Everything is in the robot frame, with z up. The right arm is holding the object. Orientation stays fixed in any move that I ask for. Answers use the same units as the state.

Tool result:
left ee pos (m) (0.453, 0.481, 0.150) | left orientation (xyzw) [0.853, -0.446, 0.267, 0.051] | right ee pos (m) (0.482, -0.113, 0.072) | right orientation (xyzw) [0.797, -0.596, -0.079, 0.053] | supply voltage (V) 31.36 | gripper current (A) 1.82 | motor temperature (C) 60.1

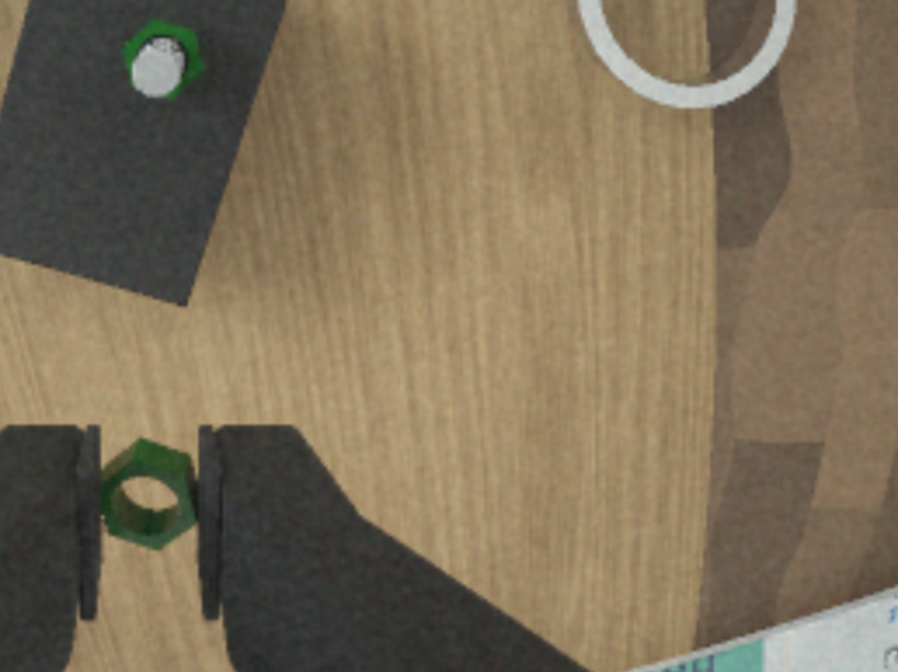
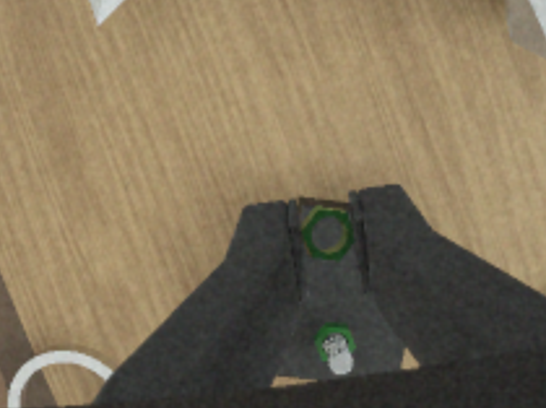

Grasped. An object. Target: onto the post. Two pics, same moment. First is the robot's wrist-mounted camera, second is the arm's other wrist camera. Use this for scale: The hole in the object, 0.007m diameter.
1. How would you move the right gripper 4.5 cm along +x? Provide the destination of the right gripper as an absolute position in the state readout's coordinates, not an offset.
(0.527, -0.113, 0.072)
